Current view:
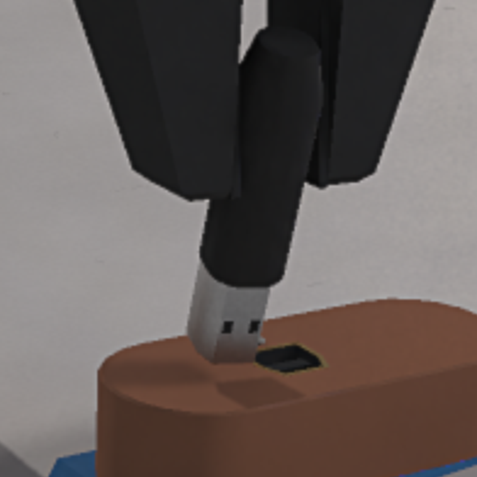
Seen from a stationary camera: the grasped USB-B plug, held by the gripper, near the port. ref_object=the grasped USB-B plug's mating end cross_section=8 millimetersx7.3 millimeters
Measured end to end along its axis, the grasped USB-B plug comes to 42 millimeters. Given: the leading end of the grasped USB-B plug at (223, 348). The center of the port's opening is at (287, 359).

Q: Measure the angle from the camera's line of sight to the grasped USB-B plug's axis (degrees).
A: 58 degrees

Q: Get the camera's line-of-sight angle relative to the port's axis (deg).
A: 68 degrees

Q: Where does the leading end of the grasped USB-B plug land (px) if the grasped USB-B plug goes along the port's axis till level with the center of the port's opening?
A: (222, 375)

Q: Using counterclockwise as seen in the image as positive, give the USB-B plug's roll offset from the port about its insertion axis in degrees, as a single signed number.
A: -15

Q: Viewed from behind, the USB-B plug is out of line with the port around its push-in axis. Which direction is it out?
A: Clockwise

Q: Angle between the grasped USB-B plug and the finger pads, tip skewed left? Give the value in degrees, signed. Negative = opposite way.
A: 3

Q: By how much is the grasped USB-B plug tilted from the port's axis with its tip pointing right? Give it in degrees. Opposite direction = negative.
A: -7

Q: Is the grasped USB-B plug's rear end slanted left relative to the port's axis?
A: No

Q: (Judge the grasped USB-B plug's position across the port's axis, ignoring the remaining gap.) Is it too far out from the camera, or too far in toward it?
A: Too far in toward the camera, 7 mm.

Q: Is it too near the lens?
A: Yes

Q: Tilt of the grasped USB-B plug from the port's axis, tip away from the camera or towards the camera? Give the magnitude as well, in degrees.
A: Away, 11 degrees

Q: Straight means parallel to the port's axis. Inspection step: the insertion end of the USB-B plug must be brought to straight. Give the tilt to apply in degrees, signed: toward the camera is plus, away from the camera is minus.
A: 11°

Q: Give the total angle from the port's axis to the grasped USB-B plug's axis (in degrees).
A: 13 degrees
